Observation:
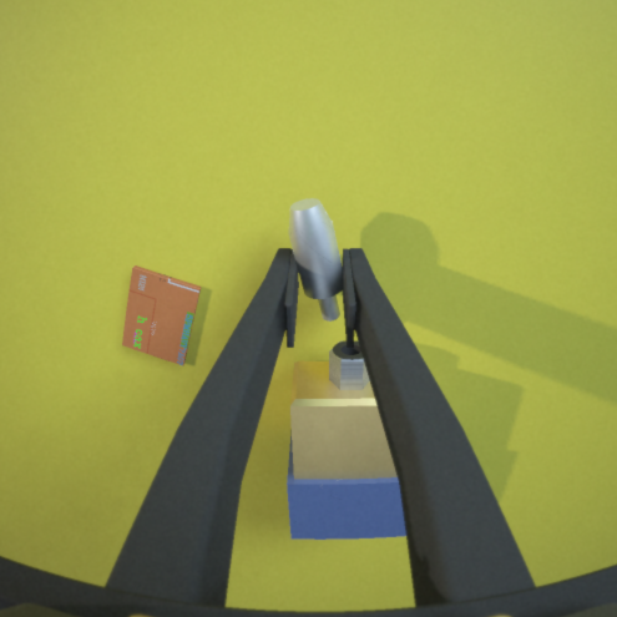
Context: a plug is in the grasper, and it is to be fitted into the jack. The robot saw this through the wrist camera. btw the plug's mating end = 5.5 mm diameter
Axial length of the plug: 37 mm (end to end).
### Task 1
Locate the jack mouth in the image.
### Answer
(351,349)

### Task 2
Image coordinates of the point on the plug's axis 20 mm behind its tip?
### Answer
(318,260)

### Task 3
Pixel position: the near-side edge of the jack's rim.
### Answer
(351,355)

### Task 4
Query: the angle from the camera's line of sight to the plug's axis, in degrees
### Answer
54.8

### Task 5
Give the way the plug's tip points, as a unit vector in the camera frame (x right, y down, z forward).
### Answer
[0.20, 0.86, 0.47]

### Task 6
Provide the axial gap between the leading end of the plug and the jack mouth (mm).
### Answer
9.6

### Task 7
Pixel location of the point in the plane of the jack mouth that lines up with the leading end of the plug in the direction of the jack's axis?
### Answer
(331,344)

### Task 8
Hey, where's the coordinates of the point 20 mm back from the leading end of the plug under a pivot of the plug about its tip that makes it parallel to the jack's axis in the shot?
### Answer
(332,254)

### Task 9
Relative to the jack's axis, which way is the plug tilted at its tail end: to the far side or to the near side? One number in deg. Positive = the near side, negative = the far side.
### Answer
8.9

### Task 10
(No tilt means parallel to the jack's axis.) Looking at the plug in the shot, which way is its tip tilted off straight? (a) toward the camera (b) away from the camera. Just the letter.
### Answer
b

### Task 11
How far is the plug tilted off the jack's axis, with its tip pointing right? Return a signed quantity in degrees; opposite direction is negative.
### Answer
11.2

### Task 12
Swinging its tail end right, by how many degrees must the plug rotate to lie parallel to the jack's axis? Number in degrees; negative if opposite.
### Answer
11.2

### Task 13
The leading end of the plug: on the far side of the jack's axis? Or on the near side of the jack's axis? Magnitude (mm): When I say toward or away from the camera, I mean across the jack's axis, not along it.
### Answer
2.9 mm to the far side

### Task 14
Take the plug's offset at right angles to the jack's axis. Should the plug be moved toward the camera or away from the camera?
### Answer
toward the camera
